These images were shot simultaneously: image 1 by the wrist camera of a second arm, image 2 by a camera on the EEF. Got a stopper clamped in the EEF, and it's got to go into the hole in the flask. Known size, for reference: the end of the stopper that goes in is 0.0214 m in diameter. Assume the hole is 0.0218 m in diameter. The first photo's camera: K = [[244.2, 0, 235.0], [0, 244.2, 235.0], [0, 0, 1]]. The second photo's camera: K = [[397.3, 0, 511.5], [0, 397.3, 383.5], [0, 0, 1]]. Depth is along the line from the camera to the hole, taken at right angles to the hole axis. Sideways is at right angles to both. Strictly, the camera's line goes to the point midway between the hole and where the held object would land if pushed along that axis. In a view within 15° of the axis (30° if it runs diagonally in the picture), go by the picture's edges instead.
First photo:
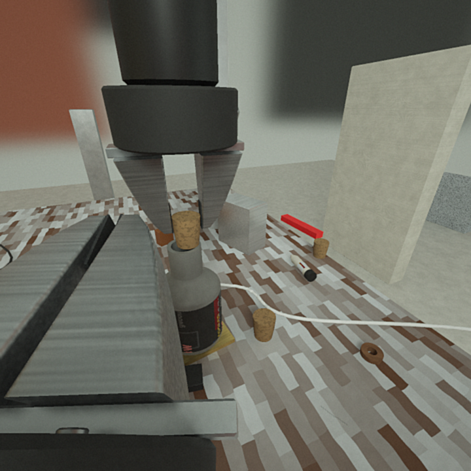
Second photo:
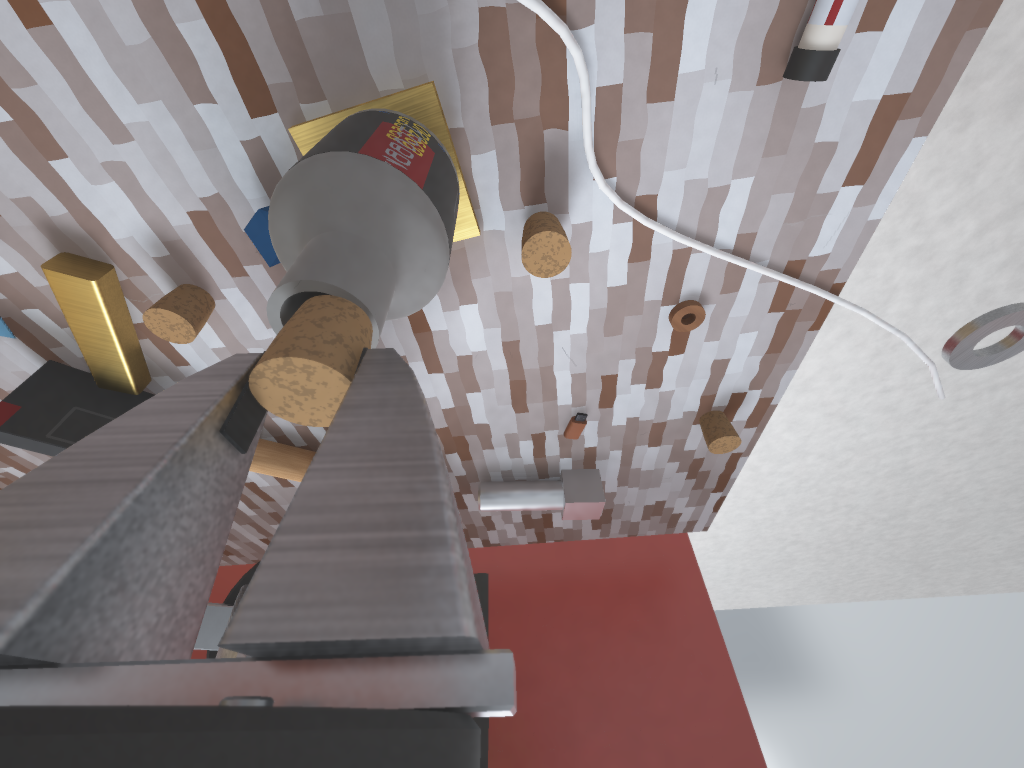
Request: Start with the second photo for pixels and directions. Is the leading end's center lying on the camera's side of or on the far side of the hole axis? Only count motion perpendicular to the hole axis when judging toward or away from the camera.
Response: camera's side
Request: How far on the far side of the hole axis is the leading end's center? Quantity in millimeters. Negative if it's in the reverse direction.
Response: -2.6
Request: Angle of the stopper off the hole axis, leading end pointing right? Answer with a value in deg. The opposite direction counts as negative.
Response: -1
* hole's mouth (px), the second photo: (324, 326)
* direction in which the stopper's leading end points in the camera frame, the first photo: [-0.02, 0.89, 0.46]
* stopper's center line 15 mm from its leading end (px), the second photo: (320, 363)
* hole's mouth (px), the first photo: (184, 245)
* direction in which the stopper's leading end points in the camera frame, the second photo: [-0.05, -0.72, 0.70]
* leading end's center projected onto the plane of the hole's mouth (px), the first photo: (188, 244)
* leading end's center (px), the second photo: (336, 324)
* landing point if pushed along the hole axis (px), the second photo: (336, 324)
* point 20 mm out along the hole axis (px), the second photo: (298, 379)
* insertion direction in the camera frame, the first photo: [0.00, 0.89, 0.46]
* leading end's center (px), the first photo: (188, 243)
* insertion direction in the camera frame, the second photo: [-0.03, -0.72, 0.70]
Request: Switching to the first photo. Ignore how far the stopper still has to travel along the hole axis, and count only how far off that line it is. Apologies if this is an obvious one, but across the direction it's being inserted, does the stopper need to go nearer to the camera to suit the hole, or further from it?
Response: nearer
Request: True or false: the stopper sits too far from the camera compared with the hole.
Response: True
